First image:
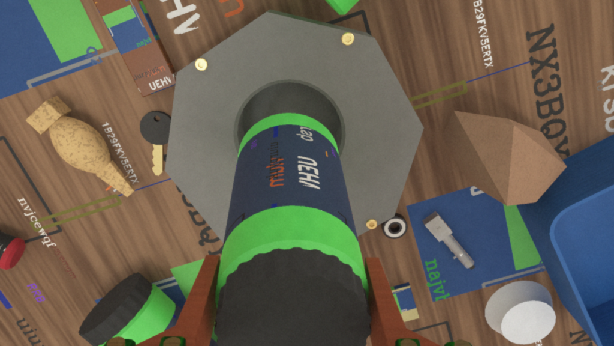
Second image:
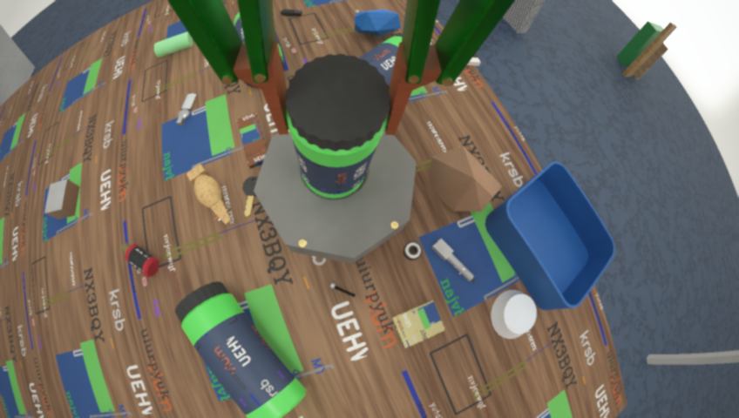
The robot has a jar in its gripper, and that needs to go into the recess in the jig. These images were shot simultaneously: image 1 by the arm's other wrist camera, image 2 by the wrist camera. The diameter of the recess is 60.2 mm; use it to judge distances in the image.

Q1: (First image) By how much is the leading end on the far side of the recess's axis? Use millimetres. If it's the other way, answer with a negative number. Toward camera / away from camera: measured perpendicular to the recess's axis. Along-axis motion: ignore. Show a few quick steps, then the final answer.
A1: The first image: leading end at (288, 157), recess at (289, 135)
The second image: leading end at (333, 167), recess at (334, 166)
Let g be the gap along the axis, d the offset away from the first image's camera, and s the offset to the right in the first image
s ≈ 0.1 mm
In the first image it looks 11.8 mm out along the axis: 0.3 g + 0.95 d = 11.8
In the second image it looks -0.4 mm out along the axis: 0.46 g - 0.89 d - 0.07 s = -0.4
Solving: g = 14.4 mm, d = 7.9 mm
=> 7.9

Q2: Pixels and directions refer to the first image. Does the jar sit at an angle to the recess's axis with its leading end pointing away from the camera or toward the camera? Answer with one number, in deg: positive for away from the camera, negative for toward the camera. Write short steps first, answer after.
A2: If it were straight, the jar would be seen about 20° from end-on
It's seen about 29° from end-on
Its tail end leans 29 - 20 = 9° away from the camera, so its leading end points toward the camera
=> -9

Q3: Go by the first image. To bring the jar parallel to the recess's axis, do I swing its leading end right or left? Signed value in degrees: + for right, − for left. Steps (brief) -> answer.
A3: Leading end at (288, 157)
50 mm back along its center line: (290, 210)
If it were straight, that would be at (286, 195)
The difference has a component of 4.5 px right
At about 2.21 px/mm, that's 4.5 / 2.21 = 2.0 mm
Its tail end leans asin(2.0 / 50) = 2° that way, so its leading end points left
=> 2
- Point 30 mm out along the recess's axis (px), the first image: (288, 153)
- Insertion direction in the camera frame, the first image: [-0.02, -0.38, 0.93]
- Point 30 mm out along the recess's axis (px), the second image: (334, 150)
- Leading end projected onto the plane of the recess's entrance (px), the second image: (334, 174)
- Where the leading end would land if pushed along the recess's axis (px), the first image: (289, 148)
